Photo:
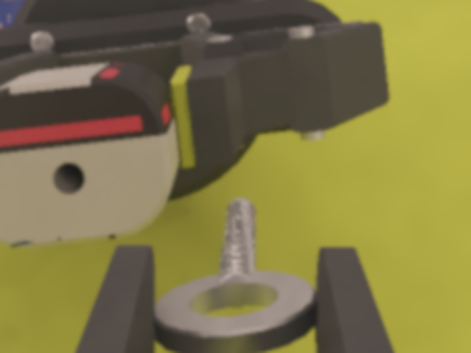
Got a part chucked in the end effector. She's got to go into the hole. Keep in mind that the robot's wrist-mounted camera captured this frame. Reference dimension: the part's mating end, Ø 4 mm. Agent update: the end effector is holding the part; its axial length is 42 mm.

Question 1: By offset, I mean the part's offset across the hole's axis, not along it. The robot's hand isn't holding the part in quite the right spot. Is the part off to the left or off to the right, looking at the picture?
It's off to the right.

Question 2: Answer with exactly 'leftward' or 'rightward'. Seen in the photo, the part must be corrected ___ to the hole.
leftward

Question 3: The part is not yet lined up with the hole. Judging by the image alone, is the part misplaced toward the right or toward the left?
Toward the right

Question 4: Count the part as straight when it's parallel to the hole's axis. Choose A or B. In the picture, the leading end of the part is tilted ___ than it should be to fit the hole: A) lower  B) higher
B

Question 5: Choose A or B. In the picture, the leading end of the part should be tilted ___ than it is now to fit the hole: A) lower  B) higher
A

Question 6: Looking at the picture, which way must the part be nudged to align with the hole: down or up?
Up

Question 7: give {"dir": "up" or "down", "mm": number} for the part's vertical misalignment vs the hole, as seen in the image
{"dir": "down", "mm": 3.1}

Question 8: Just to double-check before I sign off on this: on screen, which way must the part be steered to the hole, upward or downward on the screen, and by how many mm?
Upward, 3.1 mm
